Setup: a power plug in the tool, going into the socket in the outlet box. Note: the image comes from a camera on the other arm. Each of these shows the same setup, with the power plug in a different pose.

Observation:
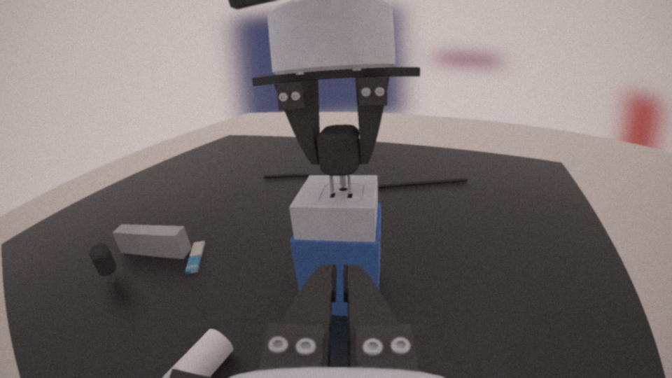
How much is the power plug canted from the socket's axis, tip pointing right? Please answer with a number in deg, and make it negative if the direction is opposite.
0
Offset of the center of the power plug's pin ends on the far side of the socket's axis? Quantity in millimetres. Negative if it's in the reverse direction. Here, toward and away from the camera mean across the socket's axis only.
0.0

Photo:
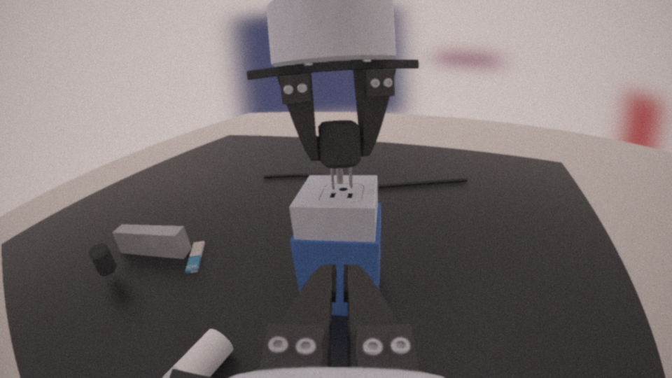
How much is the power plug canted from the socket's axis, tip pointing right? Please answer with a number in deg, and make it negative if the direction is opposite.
-1
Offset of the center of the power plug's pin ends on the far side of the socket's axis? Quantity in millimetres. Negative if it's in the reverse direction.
-4.5

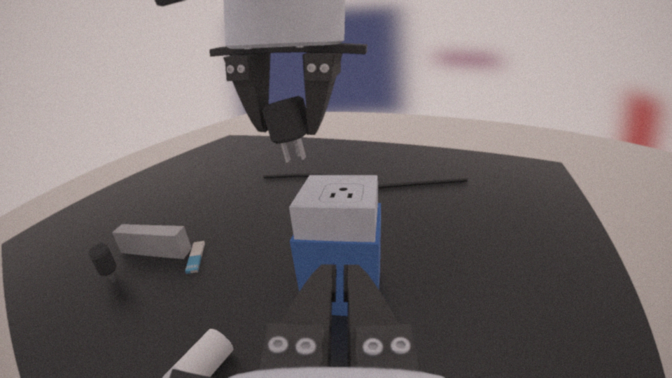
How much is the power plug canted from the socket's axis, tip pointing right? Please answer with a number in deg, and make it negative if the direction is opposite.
+9
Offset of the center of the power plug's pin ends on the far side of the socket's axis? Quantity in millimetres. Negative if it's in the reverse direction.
+16.6

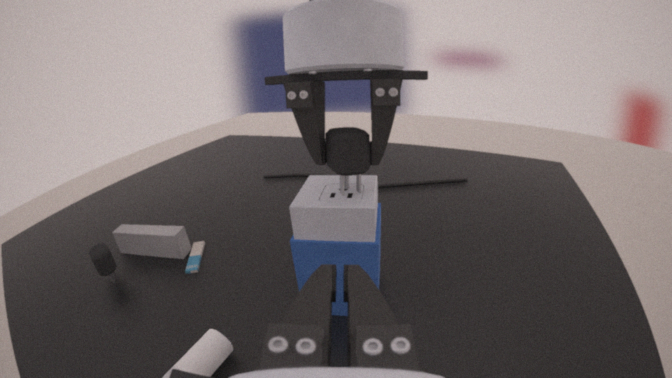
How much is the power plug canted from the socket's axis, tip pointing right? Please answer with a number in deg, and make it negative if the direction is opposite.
-2
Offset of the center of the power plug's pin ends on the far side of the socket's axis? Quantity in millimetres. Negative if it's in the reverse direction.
+0.7
